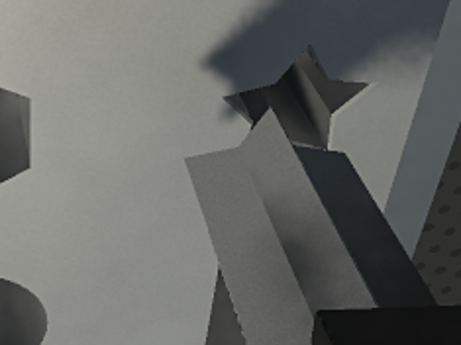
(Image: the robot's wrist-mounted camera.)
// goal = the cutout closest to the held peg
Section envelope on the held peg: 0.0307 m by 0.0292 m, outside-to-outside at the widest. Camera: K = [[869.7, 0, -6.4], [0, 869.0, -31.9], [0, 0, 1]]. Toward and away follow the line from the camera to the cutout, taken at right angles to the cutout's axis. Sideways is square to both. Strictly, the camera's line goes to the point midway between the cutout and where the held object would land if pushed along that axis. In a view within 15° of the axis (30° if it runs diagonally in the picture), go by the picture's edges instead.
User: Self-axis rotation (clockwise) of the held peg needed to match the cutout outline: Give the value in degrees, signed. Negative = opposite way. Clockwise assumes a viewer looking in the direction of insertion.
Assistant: 0
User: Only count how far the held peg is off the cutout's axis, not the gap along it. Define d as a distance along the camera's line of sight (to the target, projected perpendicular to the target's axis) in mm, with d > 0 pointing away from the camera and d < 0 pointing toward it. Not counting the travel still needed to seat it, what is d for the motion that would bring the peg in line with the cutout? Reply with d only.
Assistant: 11.9
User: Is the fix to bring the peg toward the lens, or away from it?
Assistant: Away from the lens, 11.9 mm.
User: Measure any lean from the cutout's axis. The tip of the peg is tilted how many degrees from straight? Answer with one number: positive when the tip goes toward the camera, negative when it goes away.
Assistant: -8°
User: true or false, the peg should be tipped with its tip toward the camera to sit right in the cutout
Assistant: true
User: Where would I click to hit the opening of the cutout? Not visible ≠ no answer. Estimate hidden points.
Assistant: (295, 110)
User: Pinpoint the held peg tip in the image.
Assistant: (259, 172)
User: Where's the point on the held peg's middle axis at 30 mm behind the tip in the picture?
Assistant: (313, 290)
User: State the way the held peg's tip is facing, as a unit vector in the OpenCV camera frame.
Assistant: [-0.02, -0.43, 0.90]
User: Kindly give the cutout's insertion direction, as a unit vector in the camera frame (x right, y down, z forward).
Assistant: [-0.11, -0.53, 0.84]
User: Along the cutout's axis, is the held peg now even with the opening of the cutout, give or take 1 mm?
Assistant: No
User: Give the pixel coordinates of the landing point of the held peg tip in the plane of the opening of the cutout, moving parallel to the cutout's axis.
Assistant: (224, 101)
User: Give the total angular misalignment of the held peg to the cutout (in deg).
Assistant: 8°
